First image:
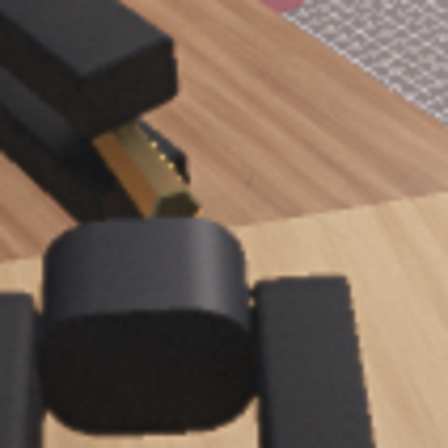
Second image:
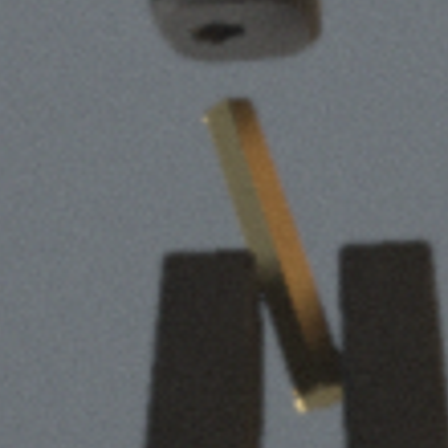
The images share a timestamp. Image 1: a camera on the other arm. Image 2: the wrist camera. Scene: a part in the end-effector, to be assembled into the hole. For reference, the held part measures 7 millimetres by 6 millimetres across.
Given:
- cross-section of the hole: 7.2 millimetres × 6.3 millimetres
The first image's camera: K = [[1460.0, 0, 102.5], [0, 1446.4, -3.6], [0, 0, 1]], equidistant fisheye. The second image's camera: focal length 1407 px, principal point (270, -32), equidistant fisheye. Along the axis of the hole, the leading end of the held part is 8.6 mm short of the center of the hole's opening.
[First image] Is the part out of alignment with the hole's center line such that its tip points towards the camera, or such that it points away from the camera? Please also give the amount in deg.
17.2° towards

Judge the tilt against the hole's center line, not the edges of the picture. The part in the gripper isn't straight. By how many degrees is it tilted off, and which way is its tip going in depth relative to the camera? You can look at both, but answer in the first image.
17.2°, tip toward the camera

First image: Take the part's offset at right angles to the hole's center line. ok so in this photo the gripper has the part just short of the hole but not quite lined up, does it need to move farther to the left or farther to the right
farther to the left

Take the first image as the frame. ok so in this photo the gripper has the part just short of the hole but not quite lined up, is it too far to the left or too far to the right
too far to the right

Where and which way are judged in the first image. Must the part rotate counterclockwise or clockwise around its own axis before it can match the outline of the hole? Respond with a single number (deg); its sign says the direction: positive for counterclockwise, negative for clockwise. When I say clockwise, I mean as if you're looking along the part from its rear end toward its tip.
2.0

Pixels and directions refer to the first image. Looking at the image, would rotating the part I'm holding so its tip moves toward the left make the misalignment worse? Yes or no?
No

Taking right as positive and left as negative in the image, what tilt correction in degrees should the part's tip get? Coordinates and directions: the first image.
-15.4°
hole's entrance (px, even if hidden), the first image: (139, 262)
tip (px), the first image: (176, 213)
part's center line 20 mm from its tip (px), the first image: (132, 156)
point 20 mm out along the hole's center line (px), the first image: (139, 154)
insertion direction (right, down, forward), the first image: [-0.02, 0.53, -0.85]
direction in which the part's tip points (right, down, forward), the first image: [0.24, 0.24, -0.94]
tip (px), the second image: (228, 111)
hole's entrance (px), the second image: (220, 33)
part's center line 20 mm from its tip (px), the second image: (273, 245)
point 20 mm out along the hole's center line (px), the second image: (224, 192)
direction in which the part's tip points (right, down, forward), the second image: [-0.27, -0.72, 0.64]
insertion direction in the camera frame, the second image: [-0.03, -0.92, 0.40]
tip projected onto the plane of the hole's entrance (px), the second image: (227, 45)
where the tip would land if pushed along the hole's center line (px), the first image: (178, 262)
